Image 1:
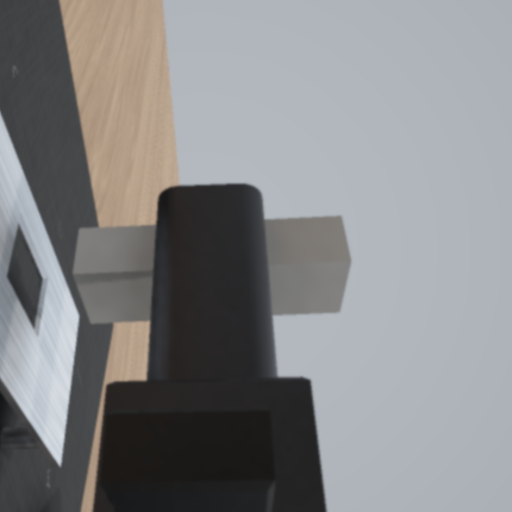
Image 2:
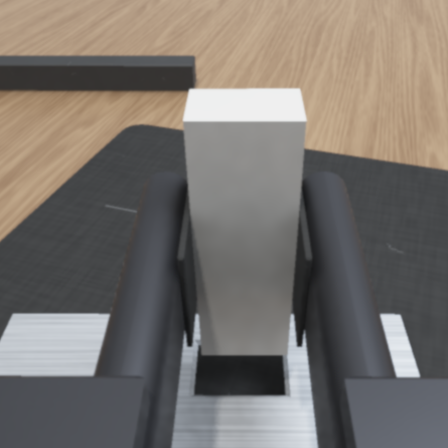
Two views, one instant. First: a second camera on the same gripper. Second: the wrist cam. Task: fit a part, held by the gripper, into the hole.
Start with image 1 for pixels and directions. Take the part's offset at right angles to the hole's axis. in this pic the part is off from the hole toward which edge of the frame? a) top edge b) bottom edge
b

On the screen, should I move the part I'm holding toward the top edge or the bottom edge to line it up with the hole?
top

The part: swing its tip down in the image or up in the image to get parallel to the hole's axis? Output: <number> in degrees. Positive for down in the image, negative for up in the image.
0

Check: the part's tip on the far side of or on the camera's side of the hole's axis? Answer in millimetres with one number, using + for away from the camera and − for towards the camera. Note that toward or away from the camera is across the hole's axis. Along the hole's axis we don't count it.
1
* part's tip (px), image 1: (85, 277)
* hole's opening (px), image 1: (29, 277)
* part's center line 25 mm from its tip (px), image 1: (199, 272)
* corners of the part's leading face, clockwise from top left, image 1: (79, 228), (95, 280), (90, 323), (72, 274)
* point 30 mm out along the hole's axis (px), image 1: (167, 270)
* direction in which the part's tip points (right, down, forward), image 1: [-1.00, 0.05, 0.03]
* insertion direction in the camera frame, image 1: [-1.00, 0.05, 0.03]
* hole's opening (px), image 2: (239, 366)
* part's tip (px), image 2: (244, 333)
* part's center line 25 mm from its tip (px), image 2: (244, 249)
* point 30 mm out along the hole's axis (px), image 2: (239, 275)
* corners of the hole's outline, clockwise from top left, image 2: (197, 342), (282, 342), (286, 393), (193, 392)
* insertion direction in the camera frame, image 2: [0.01, 0.79, 0.61]
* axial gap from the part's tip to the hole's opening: 12 mm
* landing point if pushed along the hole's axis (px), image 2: (244, 366)
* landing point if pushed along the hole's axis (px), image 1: (31, 279)

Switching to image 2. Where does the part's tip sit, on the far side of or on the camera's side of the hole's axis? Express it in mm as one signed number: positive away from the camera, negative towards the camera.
0
